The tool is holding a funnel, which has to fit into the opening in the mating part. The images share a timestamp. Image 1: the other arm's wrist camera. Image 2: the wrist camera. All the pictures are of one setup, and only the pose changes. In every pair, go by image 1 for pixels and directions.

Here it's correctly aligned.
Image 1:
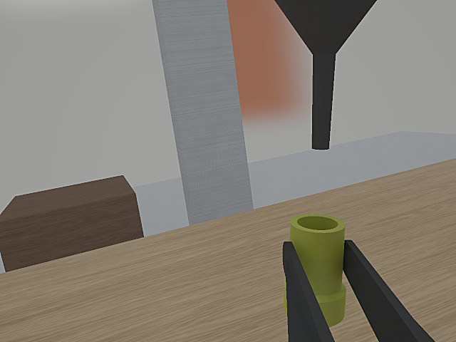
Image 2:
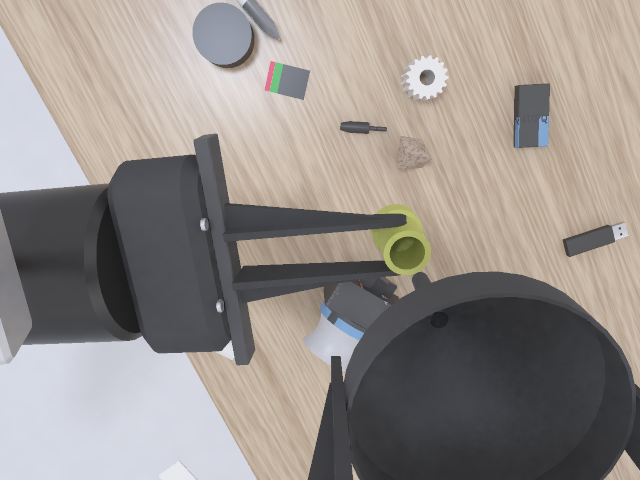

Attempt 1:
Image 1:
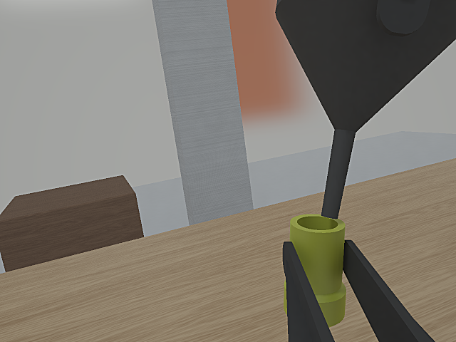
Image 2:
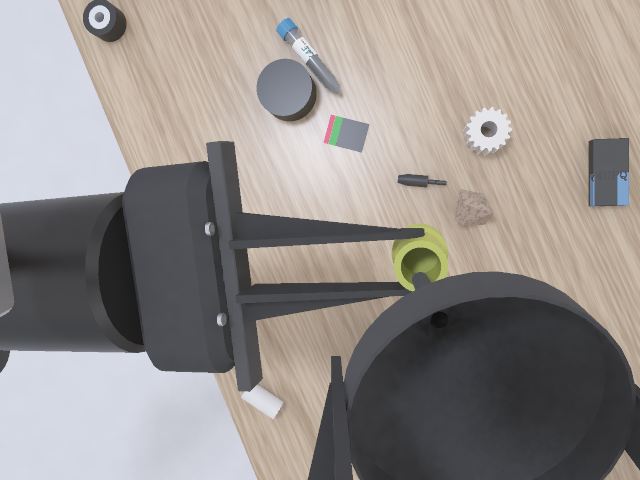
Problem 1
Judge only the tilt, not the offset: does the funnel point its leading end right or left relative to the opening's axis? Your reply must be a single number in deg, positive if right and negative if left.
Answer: -7
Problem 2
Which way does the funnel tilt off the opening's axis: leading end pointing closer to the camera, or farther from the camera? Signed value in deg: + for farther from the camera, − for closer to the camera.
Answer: -12
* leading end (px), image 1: (329, 217)
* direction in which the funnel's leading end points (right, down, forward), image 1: [-0.17, 0.98, 0.05]

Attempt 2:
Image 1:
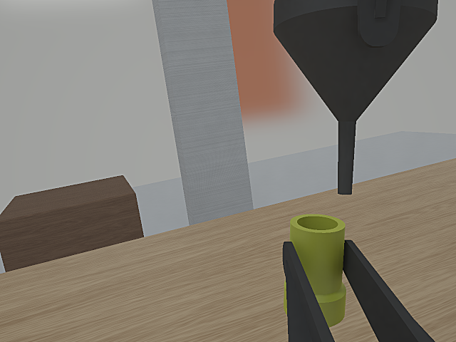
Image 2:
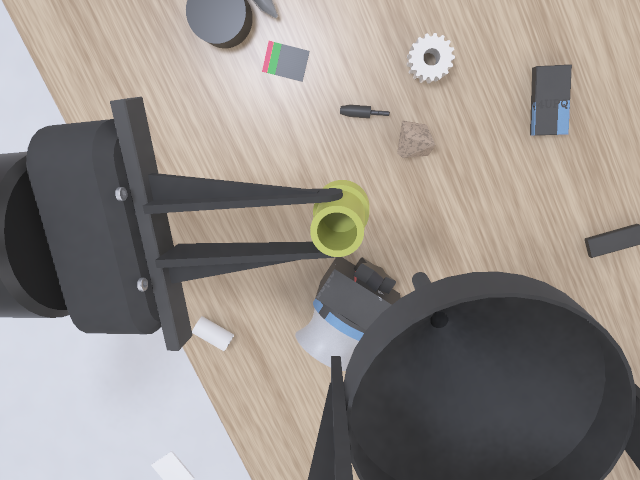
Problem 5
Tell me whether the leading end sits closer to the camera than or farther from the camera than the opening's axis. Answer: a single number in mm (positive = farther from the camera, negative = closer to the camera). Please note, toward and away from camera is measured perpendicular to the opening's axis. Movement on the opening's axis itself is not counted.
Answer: +29.5
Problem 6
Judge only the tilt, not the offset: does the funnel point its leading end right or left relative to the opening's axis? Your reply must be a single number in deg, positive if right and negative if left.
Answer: +1
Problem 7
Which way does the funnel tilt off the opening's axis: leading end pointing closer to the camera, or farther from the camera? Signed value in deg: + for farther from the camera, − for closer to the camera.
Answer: -6
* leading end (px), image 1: (344, 193)
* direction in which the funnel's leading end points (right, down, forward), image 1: [0.00, 0.99, 0.11]

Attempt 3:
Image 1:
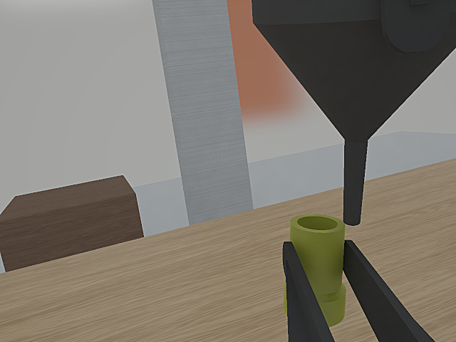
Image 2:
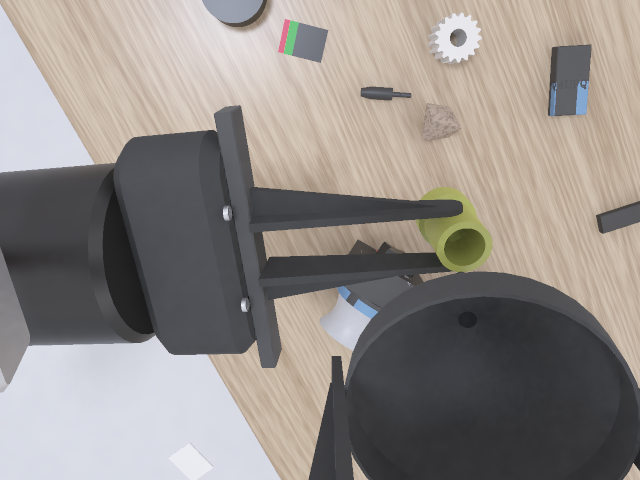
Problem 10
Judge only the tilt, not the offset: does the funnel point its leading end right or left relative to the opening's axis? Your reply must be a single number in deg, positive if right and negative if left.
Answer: +1
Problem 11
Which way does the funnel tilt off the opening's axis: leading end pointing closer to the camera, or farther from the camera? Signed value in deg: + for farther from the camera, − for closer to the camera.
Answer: +12
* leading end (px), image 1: (351, 221)
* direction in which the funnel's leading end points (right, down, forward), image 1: [0.08, 0.91, 0.40]

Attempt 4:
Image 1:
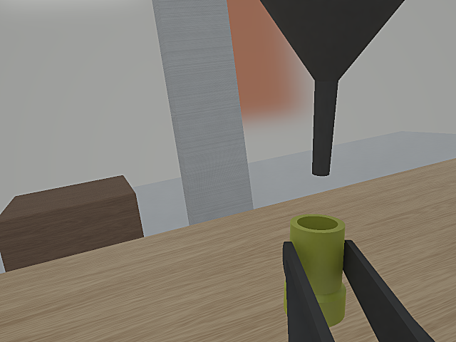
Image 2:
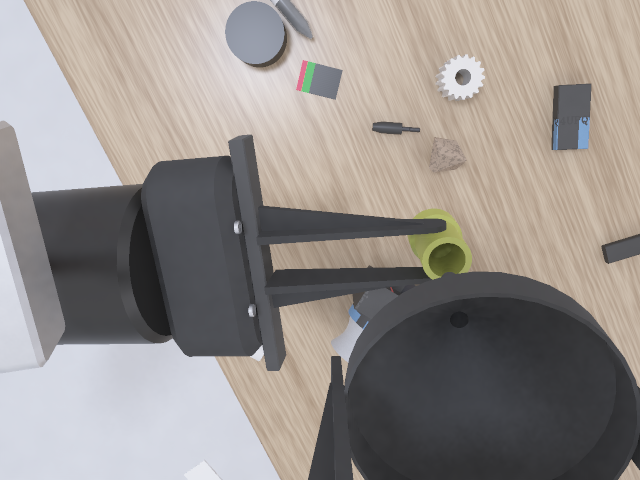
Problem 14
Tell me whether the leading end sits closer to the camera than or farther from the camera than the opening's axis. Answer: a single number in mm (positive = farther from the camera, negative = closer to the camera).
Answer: -2.4
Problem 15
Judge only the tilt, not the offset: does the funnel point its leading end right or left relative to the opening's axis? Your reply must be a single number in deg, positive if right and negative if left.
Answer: -1
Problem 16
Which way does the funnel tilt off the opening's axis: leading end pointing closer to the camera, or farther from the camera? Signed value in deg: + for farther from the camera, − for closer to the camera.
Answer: +5
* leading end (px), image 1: (320, 173)
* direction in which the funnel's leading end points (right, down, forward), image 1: [0.02, 0.95, 0.31]
